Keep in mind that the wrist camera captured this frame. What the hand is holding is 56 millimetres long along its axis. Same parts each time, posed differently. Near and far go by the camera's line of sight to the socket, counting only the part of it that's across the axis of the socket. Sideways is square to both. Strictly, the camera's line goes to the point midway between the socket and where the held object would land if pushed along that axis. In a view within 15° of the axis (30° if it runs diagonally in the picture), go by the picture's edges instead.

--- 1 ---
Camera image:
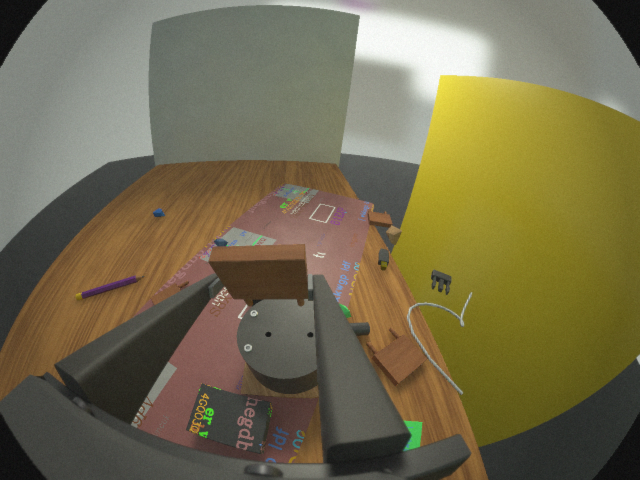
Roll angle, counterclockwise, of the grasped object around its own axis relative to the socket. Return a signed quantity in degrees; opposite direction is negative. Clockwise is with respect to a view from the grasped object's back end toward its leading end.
0
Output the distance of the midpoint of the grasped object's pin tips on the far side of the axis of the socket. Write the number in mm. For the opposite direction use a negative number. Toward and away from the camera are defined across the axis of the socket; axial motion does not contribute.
-1
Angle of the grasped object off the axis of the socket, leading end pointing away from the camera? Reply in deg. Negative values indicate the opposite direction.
13
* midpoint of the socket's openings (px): x=289, y=334
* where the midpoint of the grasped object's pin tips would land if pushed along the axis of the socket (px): x=282, y=337

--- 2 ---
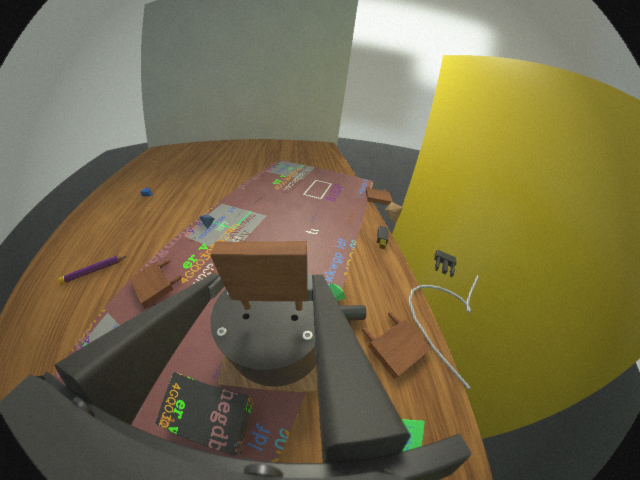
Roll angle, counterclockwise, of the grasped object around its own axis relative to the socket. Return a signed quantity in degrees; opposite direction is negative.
0
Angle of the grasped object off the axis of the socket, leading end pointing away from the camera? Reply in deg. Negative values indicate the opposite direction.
4
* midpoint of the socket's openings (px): x=269, y=317
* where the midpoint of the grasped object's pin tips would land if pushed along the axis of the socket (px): x=275, y=317

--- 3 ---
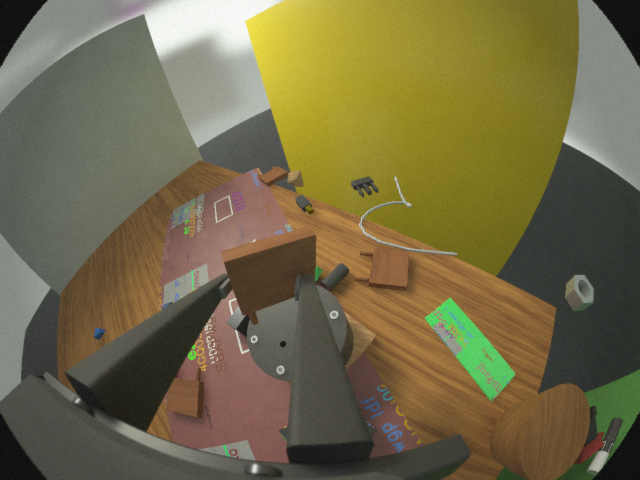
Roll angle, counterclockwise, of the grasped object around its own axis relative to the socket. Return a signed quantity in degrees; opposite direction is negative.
-15
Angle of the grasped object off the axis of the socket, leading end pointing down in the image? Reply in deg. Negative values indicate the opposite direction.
15
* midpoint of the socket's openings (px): x=298, y=328
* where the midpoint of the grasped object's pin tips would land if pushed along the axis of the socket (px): x=297, y=328

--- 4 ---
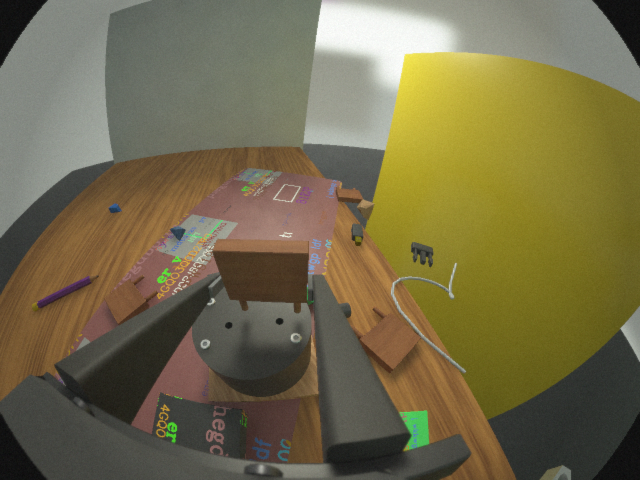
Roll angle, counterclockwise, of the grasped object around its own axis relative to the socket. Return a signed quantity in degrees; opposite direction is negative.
-9
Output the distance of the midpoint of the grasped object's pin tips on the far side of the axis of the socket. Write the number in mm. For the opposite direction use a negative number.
3
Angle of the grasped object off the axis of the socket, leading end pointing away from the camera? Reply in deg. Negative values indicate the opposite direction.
3
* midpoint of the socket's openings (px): x=253, y=323
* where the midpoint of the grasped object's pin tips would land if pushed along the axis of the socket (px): x=272, y=315
